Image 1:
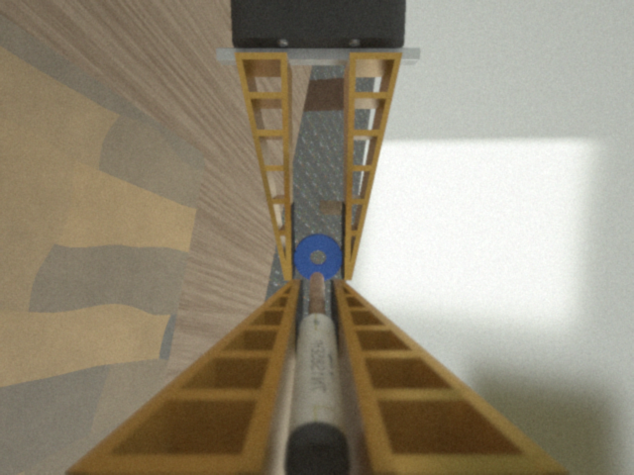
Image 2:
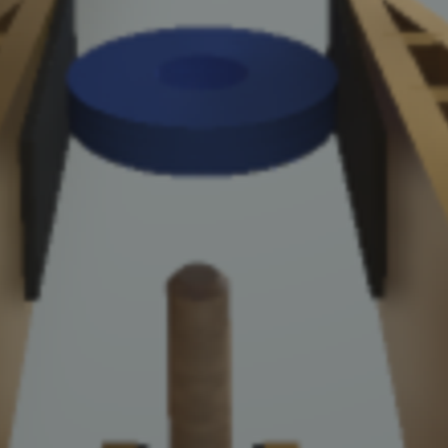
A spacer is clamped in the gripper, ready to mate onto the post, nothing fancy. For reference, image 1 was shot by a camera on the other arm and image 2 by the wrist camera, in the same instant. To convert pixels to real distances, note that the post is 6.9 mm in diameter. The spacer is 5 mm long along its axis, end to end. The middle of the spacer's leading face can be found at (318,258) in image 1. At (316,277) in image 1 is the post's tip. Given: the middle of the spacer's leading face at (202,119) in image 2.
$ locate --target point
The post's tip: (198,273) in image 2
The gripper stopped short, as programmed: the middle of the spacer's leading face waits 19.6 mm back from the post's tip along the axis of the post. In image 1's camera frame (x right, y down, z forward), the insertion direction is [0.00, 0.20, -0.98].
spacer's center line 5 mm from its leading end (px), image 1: (318,256)
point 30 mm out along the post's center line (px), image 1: (316,262)
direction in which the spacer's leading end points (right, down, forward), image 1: [0.00, 0.20, -0.98]
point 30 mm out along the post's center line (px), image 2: (194,4)
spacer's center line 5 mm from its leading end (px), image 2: (201,72)
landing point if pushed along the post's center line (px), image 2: (204,297)
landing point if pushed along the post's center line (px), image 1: (318,268)
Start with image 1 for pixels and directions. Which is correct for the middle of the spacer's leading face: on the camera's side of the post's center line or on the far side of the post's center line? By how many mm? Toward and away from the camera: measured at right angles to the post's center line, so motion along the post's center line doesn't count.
5.0 mm to the camera's side
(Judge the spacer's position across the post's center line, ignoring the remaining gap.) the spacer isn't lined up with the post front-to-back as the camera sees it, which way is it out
forward, toward the camera
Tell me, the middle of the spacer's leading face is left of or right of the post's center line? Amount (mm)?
0.7 mm right
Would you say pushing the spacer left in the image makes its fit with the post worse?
No
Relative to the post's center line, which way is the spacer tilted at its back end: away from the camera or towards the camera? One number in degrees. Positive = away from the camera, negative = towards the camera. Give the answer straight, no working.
0
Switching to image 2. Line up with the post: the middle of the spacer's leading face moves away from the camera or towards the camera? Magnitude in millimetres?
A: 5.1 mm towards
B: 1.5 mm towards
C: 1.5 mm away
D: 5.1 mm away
D
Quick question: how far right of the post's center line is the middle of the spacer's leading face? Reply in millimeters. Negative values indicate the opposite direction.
0.6
